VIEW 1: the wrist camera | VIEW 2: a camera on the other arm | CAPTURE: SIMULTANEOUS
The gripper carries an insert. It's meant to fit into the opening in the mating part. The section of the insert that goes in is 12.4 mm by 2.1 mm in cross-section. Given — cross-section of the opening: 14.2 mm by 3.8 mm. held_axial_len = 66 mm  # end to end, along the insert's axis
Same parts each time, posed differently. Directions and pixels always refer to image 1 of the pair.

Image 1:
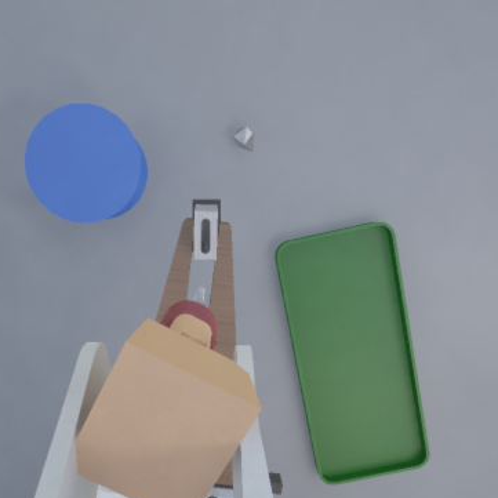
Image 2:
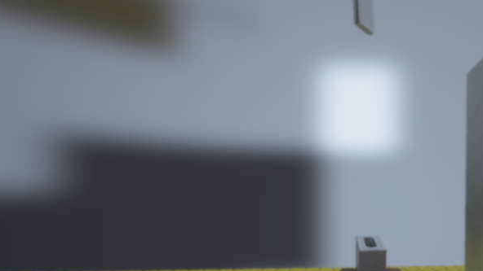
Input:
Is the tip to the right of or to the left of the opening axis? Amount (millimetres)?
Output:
2.5 mm left
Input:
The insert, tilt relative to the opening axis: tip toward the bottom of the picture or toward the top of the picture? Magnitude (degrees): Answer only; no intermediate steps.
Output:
0°
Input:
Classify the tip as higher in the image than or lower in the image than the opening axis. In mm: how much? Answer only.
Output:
6.5 mm lower
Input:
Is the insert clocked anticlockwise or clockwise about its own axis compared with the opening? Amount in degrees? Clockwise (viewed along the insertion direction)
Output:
26° clockwise
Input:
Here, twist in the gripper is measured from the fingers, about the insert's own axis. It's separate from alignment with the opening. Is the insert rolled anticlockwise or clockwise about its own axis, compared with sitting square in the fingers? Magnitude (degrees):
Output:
26° clockwise
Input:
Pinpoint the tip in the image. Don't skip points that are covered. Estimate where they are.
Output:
(193, 305)

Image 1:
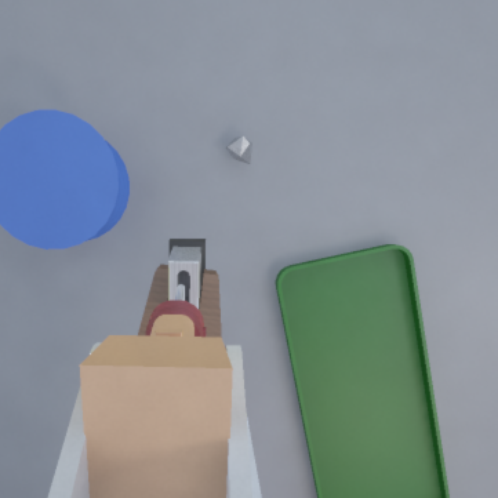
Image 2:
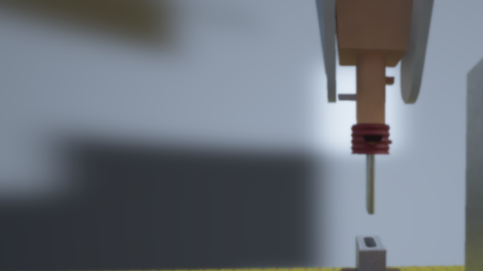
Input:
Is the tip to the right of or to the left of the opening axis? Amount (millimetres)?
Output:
0.0 mm
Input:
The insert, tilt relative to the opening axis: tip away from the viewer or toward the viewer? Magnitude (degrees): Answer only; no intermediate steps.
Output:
0°
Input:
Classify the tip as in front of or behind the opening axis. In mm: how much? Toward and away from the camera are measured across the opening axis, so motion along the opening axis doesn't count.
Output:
0.0 mm
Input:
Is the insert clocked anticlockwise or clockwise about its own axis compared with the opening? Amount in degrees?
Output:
0°
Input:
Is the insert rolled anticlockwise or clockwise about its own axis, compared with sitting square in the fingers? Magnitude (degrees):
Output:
0°
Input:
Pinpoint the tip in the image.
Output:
(181, 305)
